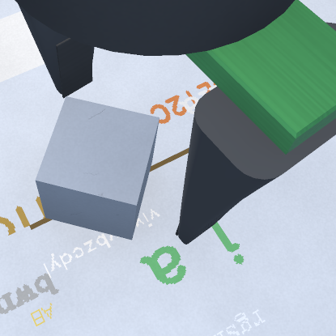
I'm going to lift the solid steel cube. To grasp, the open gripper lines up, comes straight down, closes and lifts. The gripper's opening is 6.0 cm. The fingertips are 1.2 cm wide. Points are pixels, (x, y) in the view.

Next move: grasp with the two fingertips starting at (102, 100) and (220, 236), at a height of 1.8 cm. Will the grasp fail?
Yes.
